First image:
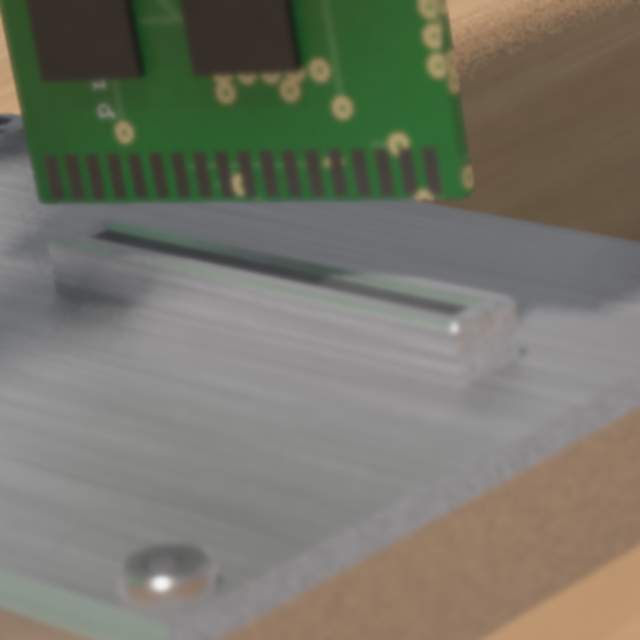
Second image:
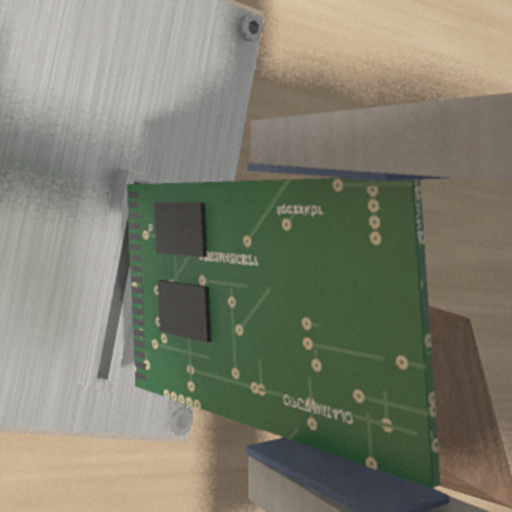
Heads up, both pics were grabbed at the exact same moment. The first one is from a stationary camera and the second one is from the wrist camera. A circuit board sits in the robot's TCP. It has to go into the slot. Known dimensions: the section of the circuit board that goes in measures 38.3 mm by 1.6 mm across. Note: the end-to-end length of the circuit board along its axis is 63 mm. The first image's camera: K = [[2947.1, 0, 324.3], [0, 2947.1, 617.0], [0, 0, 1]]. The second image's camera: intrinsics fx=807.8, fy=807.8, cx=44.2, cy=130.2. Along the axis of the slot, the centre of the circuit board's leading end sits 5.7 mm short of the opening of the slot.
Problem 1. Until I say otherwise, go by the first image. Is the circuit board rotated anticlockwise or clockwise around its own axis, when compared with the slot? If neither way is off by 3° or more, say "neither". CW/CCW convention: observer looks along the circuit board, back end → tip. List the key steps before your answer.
Across its tip, its midline runs from (46, 201) to (469, 196)
Matched to the slot, that would run from (80, 186) to (435, 214)
So it's rolled about 13° anticlockwise
Answer: anticlockwise
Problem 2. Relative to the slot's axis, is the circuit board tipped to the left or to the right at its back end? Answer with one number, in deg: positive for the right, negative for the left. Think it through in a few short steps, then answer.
Tip at (248, 199)
10 mm back along its center line: (224, 69)
If it were straight, that would be at (232, 70)
The difference has a component of 7.8 px to the left
At about 13.46 px/mm, that's 7.8 / 13.46 = 0.6 mm
Its back end leans asin(0.6 / 10) = 3° that way, so its tip points to the right
Answer: -3
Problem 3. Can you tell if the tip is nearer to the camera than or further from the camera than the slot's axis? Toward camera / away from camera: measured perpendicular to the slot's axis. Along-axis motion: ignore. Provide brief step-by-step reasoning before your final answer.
The first image: tip at (248, 199), slot at (269, 264)
The second image: tip at (133, 284), slot at (123, 280)
Let g be the gap along the axis, d the offset away from the first image's camera, and s the offset to the right in the first image
s ≈ -1.0 mm
In the first image it looks 5.1 mm out along the axis: 0.95 g + 0.32 d = 5.1
In the second image it looks 0.1 mm across the axis (down is positive): -0.79 d + 0.61 s = 0.1
Solving: g = 5.7 mm, d = -0.9 mm
Answer: nearer
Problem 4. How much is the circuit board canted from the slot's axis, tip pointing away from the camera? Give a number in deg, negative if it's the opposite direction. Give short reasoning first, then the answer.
Tip at (248, 199)
10 mm back along its center line: (224, 69)
If it were straight, that would be at (232, 70)
The difference has a component of 2.2 px further from the camera
At about 3.55 px/mm, that's 2.2 / 3.55 = 0.6 mm
Its back end leans asin(0.6 / 10) = 3° that way, so its tip points nearer to the camera
Answer: -3
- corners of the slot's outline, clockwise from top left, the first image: (82, 232), (106, 222), (476, 300), (452, 312)
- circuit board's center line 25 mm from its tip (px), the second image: (221, 297)
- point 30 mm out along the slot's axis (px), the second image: (223, 311)
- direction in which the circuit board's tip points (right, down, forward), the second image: [-0.49, 0.08, 0.87]
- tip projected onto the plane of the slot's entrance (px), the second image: (117, 279)
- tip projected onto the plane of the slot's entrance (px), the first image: (256, 270)
